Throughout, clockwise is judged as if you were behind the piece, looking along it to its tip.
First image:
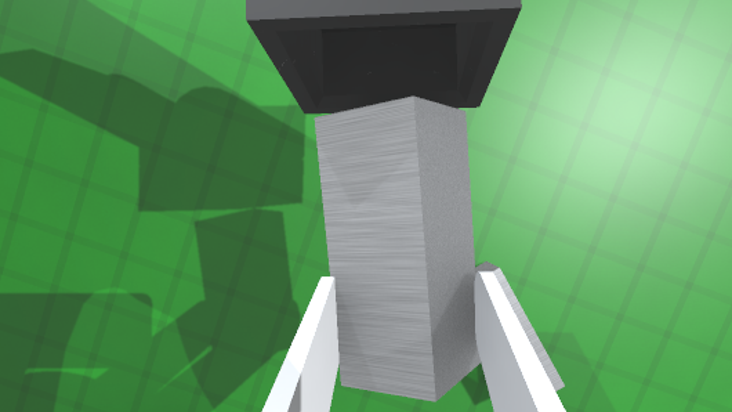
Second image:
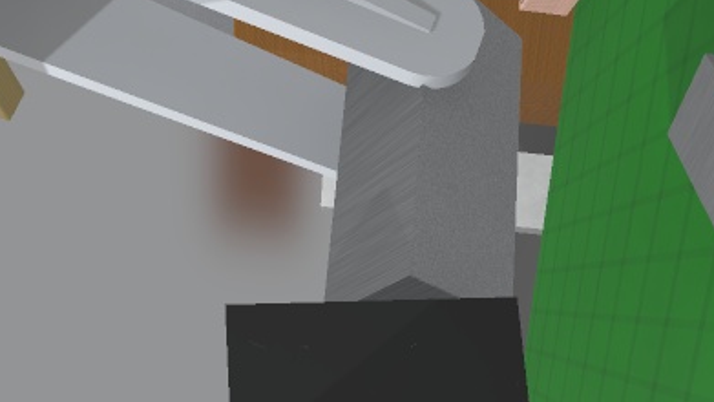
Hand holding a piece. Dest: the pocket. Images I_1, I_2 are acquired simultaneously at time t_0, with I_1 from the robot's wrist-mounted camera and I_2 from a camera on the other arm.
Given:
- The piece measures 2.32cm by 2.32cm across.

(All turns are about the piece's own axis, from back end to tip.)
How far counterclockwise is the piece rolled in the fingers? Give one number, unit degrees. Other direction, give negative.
31
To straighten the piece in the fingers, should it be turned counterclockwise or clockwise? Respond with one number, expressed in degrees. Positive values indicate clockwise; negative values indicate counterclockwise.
31
